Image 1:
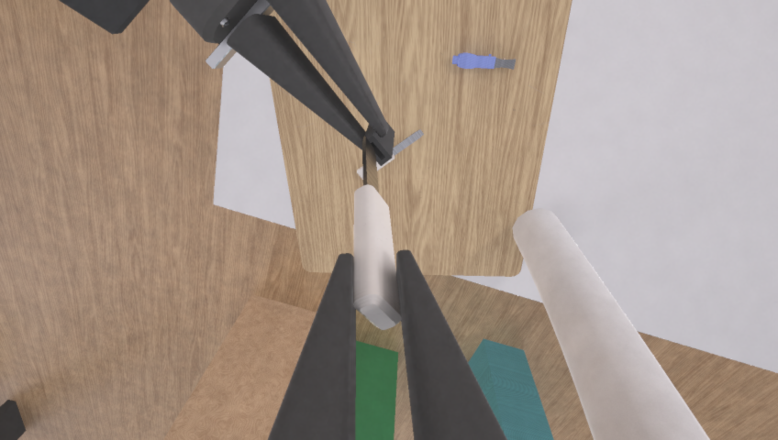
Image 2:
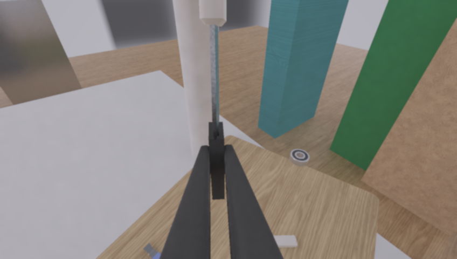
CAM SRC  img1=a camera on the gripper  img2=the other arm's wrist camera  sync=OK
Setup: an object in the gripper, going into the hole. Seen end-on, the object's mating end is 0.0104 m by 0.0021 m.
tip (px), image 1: (368, 142)
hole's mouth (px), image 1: (377, 151)
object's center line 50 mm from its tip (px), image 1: (371, 196)
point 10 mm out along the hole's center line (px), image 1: (375, 157)
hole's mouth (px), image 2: (216, 129)
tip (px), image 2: (216, 136)
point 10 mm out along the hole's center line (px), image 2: (215, 114)
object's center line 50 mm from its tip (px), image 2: (214, 29)
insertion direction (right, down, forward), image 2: [0.00, 0.83, 0.56]
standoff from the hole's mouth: 1 mm
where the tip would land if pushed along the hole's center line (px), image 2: (216, 137)
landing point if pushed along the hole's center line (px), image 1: (368, 141)
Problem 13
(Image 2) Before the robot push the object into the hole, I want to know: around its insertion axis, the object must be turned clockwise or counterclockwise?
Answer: Counterclockwise
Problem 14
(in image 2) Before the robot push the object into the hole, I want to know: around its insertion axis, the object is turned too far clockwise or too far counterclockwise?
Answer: Too far clockwise
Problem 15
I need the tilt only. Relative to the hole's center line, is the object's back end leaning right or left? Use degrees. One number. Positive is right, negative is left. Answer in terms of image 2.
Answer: 1
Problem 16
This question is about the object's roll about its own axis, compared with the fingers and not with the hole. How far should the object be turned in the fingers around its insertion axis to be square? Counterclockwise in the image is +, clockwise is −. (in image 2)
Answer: -29°
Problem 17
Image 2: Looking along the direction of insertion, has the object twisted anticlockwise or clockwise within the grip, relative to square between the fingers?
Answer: anticlockwise
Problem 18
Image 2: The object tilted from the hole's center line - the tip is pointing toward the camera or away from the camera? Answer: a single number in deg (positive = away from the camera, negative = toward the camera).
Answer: -11
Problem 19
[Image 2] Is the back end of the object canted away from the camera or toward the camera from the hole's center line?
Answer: away
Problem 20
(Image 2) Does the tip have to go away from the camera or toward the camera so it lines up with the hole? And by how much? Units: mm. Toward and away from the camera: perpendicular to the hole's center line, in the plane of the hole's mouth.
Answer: away, 7 mm
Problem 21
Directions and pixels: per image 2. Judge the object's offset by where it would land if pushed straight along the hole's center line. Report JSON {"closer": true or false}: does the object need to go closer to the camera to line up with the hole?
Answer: {"closer": false}
